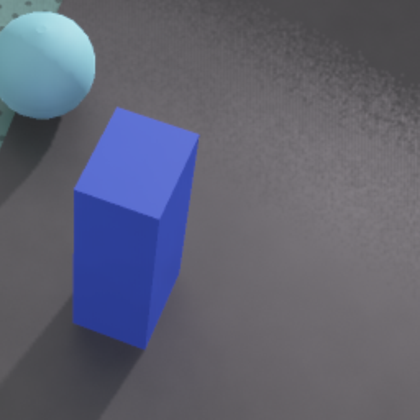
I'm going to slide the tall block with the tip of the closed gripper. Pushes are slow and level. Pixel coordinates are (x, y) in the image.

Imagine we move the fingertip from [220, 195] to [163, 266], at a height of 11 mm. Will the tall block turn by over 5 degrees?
Yes

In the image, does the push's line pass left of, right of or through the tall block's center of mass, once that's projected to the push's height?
Right of it

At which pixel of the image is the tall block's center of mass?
[131, 235]

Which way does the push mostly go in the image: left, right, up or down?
down
